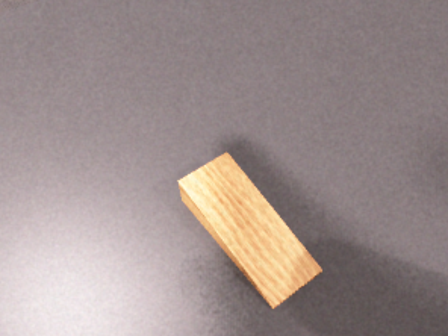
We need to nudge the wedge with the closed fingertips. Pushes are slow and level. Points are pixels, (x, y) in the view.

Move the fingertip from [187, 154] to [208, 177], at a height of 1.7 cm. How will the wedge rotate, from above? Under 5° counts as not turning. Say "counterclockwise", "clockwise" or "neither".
neither
